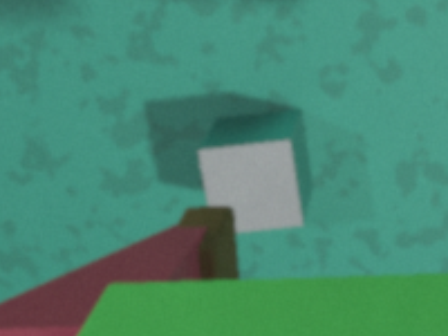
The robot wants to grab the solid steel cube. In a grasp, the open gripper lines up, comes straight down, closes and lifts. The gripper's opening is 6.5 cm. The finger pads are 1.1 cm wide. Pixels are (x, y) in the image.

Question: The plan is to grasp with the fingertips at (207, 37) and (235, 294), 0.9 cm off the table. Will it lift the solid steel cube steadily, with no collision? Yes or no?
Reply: Yes
